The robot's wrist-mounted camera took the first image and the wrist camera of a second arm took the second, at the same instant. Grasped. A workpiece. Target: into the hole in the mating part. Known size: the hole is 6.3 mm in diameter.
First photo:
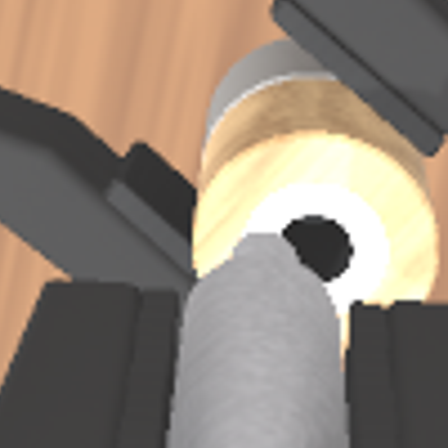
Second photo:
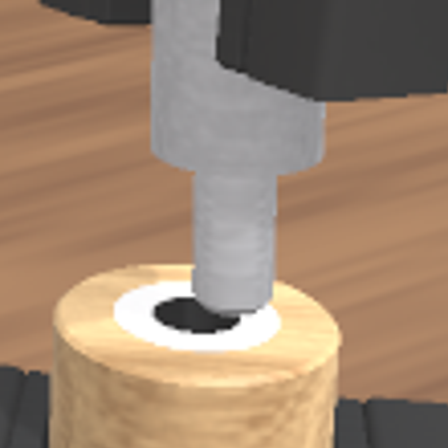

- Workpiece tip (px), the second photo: (232, 304)
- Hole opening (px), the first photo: (314, 249)
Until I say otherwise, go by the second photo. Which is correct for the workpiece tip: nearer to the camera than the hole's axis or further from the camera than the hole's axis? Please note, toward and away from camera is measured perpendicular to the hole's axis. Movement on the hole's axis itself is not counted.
Nearer
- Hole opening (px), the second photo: (196, 315)
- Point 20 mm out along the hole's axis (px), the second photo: (211, 38)
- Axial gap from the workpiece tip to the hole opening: 2.4 mm
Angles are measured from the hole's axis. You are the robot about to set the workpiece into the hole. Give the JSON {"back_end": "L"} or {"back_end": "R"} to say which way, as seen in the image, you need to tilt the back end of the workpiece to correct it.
{"back_end": "R"}
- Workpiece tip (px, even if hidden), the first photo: (263, 258)
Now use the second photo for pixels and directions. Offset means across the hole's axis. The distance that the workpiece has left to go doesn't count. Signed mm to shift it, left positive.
2.4 mm
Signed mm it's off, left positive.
-2.4 mm
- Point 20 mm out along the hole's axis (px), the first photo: (319, 391)
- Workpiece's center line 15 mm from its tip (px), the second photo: (237, 90)
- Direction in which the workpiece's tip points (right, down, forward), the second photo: [-0.01, 0.99, 0.15]
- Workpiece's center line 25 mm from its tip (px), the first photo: (258, 435)
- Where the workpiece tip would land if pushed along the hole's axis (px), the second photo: (230, 338)
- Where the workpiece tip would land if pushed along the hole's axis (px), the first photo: (264, 244)
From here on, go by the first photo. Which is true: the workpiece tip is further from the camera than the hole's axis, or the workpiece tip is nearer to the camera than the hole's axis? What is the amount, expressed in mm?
Nearer, 0.4 mm
